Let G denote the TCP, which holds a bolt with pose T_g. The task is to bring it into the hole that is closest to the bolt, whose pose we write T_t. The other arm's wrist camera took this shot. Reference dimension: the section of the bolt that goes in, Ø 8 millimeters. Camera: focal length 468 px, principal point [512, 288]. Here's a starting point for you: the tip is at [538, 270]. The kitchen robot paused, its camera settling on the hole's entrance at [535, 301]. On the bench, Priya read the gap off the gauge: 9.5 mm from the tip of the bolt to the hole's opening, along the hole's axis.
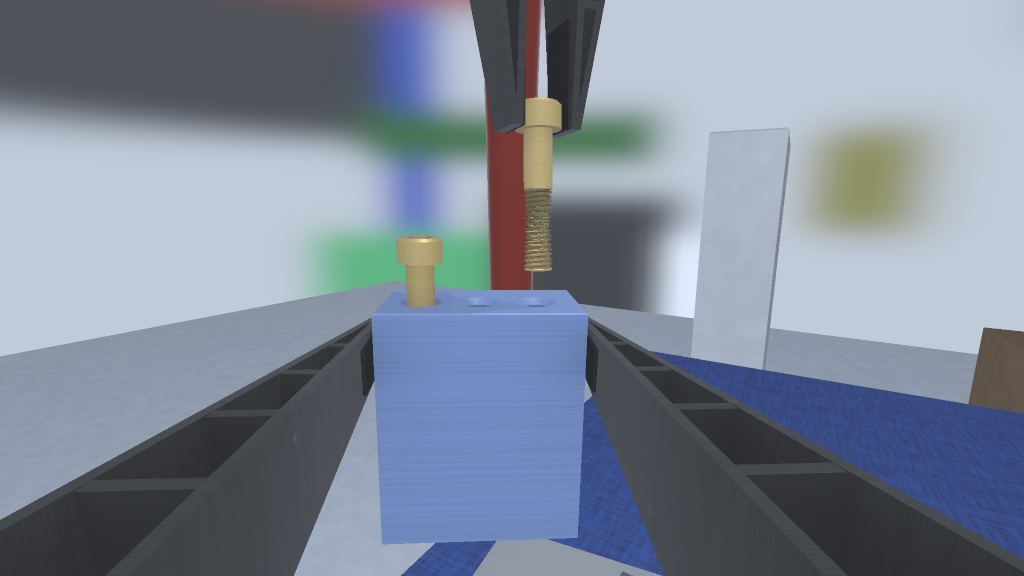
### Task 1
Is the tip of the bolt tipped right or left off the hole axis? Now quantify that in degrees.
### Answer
2° right

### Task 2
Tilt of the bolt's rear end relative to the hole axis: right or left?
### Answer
left

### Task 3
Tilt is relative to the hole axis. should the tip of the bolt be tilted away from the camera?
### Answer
yes

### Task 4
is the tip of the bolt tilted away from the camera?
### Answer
no
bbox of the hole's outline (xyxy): [521, 298, 550, 305]
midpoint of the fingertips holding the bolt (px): [537, 131]
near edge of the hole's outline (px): [535, 305]
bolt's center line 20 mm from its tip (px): [538, 196]
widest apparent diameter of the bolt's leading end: 28 px
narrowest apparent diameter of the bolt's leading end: 3 px
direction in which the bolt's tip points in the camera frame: [0.01, 0.99, 0.13]
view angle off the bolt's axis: 85°
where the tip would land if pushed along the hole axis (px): [537, 303]
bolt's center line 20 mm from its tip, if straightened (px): [540, 196]
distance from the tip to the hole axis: 2.3 mm
